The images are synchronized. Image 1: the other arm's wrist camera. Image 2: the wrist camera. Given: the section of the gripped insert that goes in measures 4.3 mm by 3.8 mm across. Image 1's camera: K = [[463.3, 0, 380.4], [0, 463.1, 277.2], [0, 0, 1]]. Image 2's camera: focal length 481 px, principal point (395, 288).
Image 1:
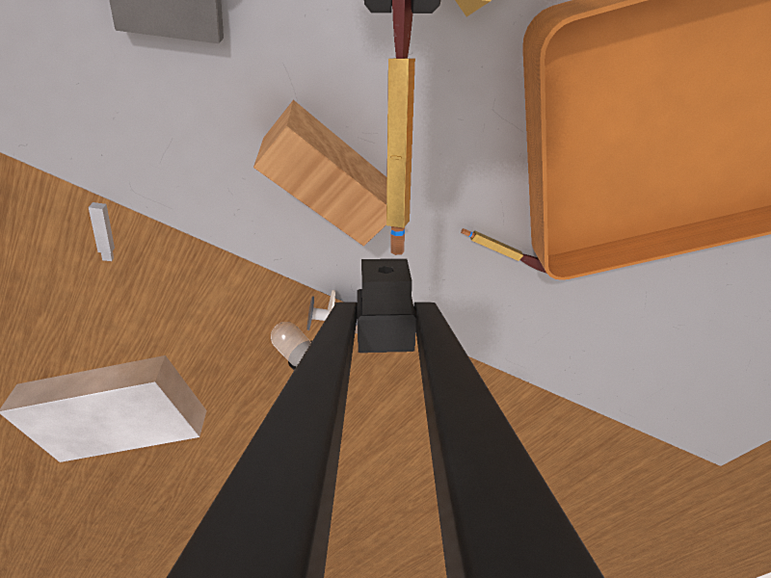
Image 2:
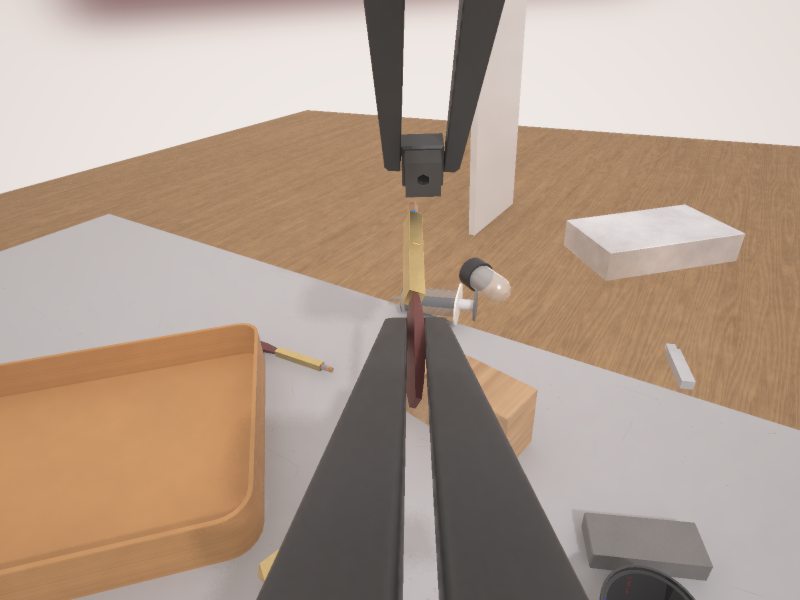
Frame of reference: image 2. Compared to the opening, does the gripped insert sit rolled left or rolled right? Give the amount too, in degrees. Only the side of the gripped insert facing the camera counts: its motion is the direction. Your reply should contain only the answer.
22 deg right
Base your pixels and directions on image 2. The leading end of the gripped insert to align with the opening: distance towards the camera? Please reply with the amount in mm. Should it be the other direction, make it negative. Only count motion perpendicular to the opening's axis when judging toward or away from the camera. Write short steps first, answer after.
Image 2: tip at (412, 205), opening at (423, 180)
Image 1: tip at (397, 252), opening at (385, 269)
Let g be the gap along the axis, d the offset away from image 2's camera, and s the offset to the right in image 2
s ≈ -4.5 mm
In image 2 it looks 9.7 mm out along the axis: 0.48 g + 0.88 d + 0.02 s = 9.7
In image 1 it looks 5.4 mm out along the axis: 0.89 g + 0.45 d - 0.04 s = 5.4
Solving: g = 0.3 mm, d = 10.9 mm
Answer: 10.9
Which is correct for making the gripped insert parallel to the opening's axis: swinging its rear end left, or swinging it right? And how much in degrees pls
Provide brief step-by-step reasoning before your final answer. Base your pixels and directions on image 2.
Tip at (412, 205)
50 mm back along its center line: (413, 288)
If it were straight, that would be at (413, 286)
The difference has a component of 0.1 px left
At about 3.07 px/mm, that's 0.1 / 3.07 = 0.0 mm
Its rear end leans asin(0.0 / 50) = 0° that way
Answer: 0 deg
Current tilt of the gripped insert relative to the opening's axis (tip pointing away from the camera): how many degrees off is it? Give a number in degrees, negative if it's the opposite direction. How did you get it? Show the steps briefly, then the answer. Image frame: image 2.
Tip at (412, 205)
50 mm back along its center line: (413, 288)
If it were straight, that would be at (413, 286)
The difference has a component of 1.8 px farther from the camera
At about 2.32 px/mm, that's 1.8 / 2.32 = 0.8 mm
Its rear end leans asin(0.8 / 50) = 1° that way, so its tip points closer to the camera
Answer: -1
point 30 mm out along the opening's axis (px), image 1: (386, 168)
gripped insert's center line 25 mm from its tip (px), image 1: (399, 173)
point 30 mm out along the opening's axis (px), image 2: (425, 222)
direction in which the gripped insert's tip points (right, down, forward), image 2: [0.02, -0.67, 0.74]
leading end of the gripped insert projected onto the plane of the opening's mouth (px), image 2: (412, 205)
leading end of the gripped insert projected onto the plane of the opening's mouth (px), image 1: (397, 253)
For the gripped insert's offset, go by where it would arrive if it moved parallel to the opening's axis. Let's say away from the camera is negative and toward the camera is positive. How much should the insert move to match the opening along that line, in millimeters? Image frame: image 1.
+11.2 mm
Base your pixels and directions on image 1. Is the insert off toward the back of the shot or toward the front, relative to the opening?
Toward the back
